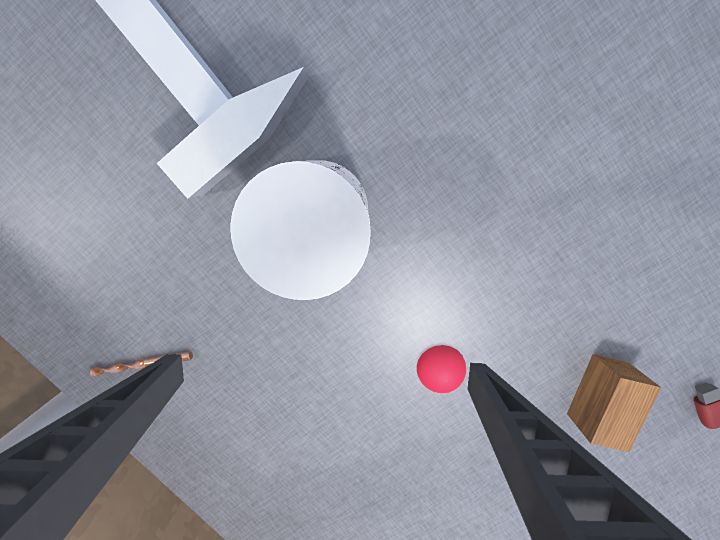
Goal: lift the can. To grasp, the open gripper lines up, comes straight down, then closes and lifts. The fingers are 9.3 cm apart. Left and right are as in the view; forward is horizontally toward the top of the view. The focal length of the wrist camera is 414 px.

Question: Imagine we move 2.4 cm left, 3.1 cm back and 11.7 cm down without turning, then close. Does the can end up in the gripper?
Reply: No
